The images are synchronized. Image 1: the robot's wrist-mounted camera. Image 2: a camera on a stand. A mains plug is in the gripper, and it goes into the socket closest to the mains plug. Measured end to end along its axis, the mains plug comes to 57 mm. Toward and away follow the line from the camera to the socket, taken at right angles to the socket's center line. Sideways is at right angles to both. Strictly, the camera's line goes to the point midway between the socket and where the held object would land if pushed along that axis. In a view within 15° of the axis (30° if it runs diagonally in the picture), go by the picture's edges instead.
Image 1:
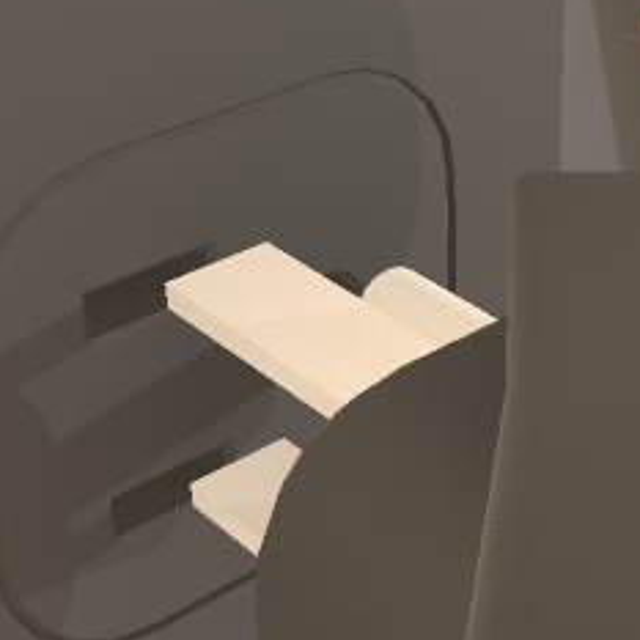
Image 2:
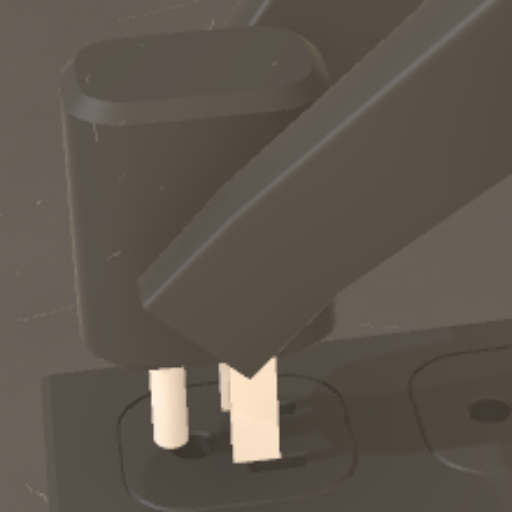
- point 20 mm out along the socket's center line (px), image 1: [491, 521]
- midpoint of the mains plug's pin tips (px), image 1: [301, 339]
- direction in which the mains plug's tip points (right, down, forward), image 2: [0.06, 0.92, 0.39]
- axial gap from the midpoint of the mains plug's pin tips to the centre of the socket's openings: 2 mm
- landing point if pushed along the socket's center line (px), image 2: [214, 446]
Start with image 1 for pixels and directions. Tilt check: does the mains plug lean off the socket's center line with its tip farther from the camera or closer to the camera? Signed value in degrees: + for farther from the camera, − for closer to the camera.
1
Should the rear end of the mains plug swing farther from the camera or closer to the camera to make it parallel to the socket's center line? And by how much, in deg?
farther, 1°
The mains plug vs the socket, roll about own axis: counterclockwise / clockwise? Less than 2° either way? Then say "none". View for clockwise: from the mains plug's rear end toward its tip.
none
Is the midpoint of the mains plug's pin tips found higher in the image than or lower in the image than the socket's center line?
higher
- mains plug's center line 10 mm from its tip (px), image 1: [417, 414]
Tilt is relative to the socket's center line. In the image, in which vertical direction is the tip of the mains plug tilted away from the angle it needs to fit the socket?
Up
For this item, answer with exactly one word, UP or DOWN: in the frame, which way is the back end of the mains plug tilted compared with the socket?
DOWN
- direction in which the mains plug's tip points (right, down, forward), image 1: [-0.68, -0.40, 0.61]
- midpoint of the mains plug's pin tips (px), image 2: [213, 436]
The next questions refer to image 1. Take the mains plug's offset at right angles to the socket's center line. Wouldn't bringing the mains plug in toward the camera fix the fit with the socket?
Yes
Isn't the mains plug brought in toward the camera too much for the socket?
No
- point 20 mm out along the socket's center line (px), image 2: [223, 317]
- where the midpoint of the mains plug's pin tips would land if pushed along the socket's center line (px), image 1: [283, 328]
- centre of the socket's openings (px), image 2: [235, 440]
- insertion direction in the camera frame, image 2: [0.10, 0.91, 0.39]
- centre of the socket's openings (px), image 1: [240, 362]
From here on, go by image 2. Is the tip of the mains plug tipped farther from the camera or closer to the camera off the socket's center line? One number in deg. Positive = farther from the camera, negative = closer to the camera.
0
